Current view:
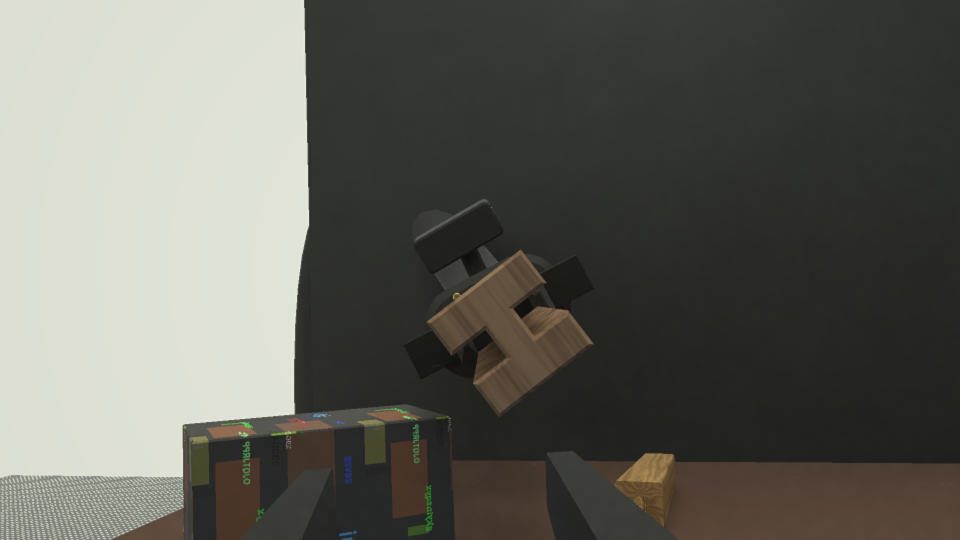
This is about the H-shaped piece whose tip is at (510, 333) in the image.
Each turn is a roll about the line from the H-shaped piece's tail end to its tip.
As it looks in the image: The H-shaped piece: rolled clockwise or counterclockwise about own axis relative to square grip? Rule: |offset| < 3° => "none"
Counterclockwise

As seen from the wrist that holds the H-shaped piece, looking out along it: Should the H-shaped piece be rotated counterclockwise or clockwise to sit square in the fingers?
Counterclockwise

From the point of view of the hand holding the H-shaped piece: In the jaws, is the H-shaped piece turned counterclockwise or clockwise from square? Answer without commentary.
Clockwise
